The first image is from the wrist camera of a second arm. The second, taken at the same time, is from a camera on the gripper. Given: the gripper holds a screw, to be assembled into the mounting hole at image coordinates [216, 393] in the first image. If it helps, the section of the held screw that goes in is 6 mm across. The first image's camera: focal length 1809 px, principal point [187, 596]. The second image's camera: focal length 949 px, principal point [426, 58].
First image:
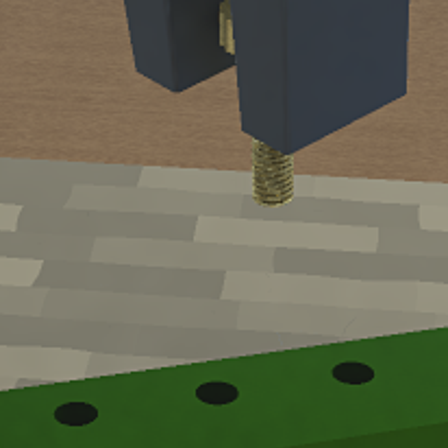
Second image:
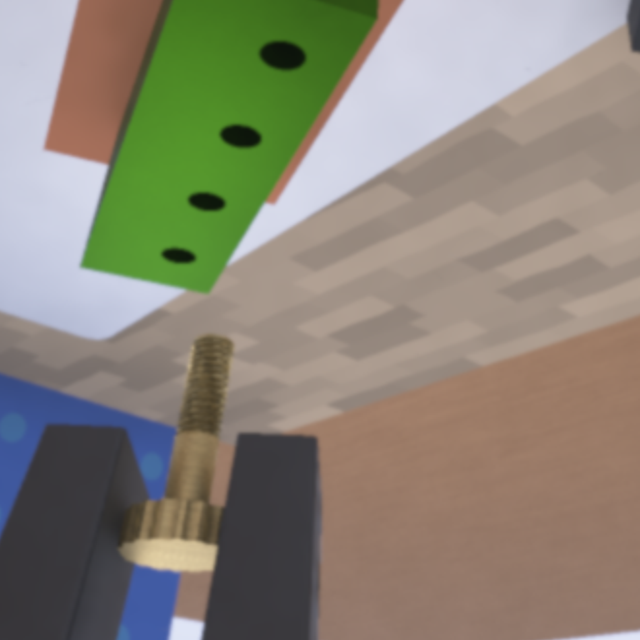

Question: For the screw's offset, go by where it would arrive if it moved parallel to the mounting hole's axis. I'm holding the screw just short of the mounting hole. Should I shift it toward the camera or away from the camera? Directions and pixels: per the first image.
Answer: I should shift it toward the camera.
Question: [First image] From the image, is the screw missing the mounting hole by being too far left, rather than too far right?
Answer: No
